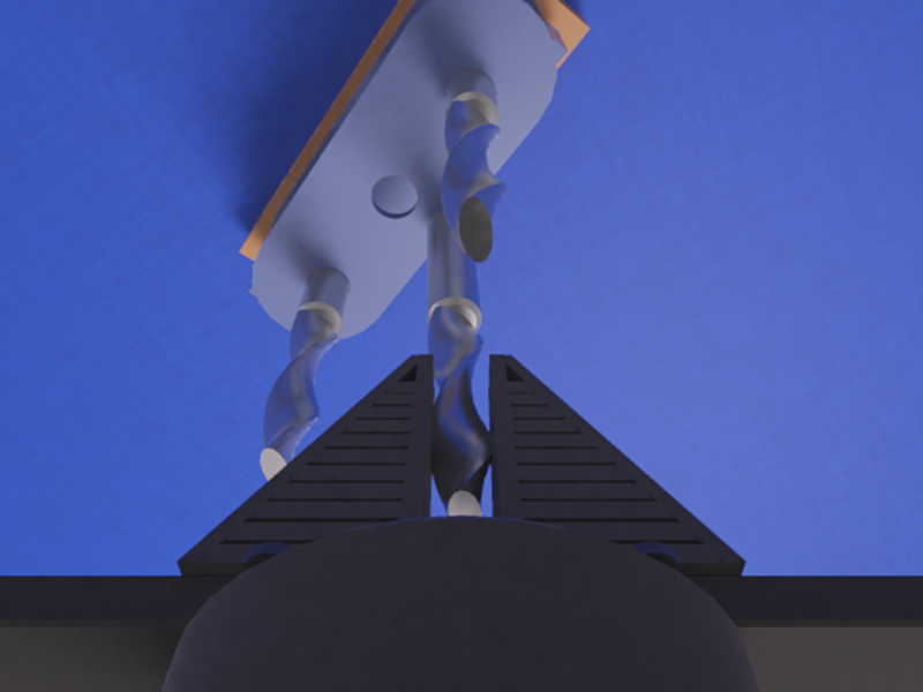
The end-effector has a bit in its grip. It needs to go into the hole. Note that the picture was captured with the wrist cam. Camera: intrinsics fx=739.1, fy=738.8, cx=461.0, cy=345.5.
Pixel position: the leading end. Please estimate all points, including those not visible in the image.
(449, 227)
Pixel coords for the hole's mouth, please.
(394, 197)
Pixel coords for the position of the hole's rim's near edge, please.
(395, 175)
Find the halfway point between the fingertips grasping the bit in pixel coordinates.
(461, 374)
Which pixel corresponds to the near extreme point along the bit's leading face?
(451, 211)
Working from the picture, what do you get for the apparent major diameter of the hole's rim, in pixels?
47
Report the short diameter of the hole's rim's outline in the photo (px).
43
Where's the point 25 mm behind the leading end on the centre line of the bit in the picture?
(452, 289)
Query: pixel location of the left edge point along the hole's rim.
(370, 194)
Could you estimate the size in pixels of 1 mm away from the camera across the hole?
4.3
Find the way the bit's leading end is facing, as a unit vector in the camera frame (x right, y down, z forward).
[-0.04, -0.60, 0.80]
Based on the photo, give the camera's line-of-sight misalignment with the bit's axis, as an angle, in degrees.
28
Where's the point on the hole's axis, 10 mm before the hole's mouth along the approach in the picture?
(390, 217)
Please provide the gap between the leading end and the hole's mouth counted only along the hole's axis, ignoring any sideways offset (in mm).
2.3
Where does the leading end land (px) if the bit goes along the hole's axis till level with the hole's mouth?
(449, 223)
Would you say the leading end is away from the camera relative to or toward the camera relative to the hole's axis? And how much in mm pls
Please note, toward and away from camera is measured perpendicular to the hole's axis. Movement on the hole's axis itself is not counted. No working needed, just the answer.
4.5 mm away
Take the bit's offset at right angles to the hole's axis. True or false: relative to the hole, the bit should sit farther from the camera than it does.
False
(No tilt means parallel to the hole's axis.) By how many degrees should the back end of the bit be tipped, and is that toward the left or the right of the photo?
2°, toward the left.
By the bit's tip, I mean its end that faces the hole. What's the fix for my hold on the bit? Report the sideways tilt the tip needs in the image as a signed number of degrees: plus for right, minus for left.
2°
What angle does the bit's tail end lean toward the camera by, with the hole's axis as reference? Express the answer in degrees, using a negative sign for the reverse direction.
-1
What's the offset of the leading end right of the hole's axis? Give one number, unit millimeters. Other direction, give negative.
12.5
